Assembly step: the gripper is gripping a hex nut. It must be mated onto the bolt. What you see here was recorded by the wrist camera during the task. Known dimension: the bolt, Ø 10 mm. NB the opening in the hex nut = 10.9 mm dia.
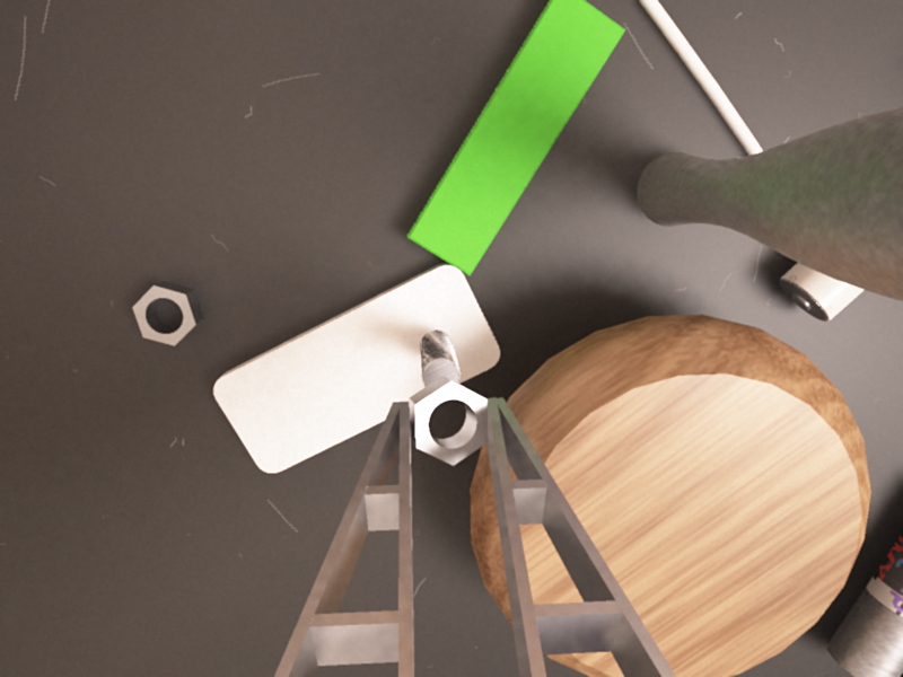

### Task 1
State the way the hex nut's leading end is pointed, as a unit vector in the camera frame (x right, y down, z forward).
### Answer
[-0.23, -0.10, 0.97]
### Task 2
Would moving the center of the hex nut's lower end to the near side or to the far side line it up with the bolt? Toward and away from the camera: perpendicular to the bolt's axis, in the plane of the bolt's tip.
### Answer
near side
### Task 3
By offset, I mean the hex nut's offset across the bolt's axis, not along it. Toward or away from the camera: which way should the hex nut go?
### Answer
Toward the camera
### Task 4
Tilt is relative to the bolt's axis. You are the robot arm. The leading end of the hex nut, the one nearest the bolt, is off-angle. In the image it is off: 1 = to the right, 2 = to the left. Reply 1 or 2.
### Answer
2
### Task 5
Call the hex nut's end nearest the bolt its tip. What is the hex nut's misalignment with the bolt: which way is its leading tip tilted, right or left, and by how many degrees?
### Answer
Left, 11.9 degrees
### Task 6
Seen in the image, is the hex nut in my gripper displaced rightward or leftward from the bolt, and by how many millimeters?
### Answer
Leftward, 0.7 mm
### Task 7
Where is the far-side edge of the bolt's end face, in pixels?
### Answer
(443, 395)
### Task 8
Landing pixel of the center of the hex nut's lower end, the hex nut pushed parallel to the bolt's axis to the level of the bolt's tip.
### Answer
(439, 388)
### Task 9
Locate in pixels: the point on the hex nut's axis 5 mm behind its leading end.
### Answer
(448, 420)
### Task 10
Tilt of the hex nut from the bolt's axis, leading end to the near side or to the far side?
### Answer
far side
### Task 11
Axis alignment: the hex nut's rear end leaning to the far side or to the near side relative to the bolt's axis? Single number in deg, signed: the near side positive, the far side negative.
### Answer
6.6
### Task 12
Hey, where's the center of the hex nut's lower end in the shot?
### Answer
(443, 415)
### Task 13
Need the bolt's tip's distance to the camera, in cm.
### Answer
16.8 cm
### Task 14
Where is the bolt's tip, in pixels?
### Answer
(441, 377)
